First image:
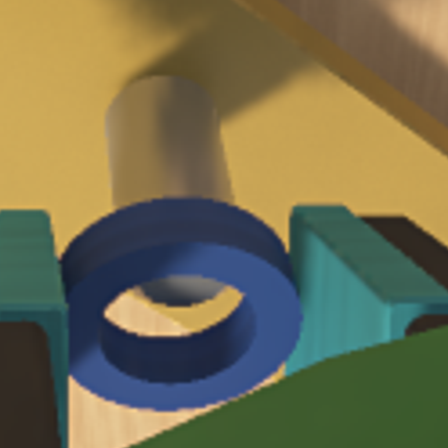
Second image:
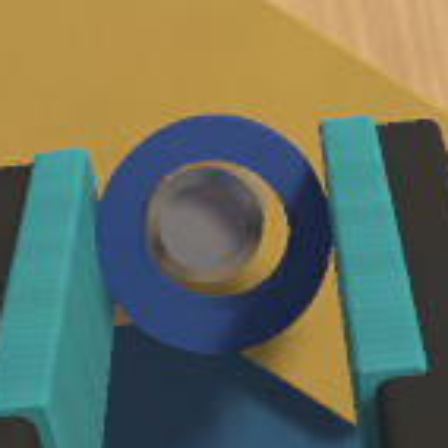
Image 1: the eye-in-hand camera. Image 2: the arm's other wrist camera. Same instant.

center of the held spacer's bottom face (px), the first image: [170, 284]
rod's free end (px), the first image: [184, 274]
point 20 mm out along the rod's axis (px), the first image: [203, 399]
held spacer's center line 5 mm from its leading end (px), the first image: [174, 314]
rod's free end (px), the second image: [203, 227]
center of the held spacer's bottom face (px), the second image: [216, 225]
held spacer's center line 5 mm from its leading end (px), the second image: [214, 232]
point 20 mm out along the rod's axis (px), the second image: [191, 257]
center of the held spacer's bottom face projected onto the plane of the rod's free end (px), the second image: [217, 223]
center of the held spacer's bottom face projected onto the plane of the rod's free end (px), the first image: [169, 276]

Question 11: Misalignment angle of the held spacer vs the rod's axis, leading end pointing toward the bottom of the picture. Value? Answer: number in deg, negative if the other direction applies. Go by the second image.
0
